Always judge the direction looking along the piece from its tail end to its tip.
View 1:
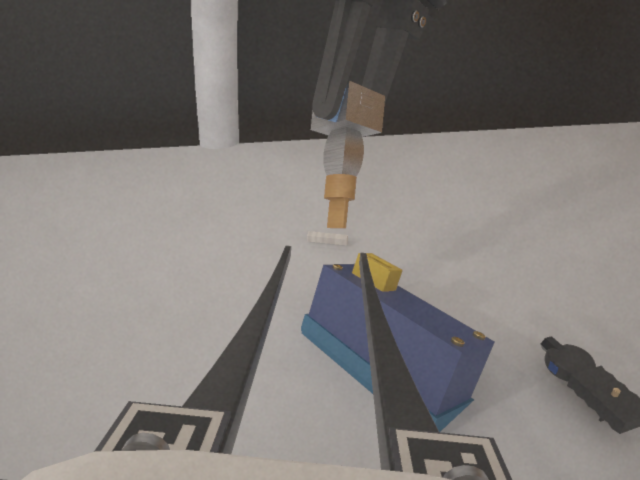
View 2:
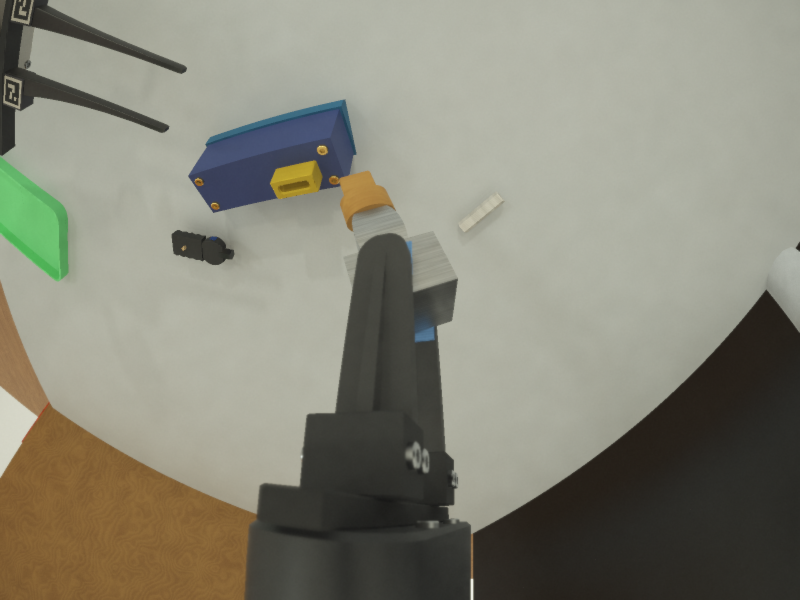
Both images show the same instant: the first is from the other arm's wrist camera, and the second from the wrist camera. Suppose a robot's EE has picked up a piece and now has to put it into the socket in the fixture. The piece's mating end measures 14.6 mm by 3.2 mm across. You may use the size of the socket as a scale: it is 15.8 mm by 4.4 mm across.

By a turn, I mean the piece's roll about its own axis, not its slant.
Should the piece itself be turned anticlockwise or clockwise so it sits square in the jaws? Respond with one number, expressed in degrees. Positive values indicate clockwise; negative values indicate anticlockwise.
-12
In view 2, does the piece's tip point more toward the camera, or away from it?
away
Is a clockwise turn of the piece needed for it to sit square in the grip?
no
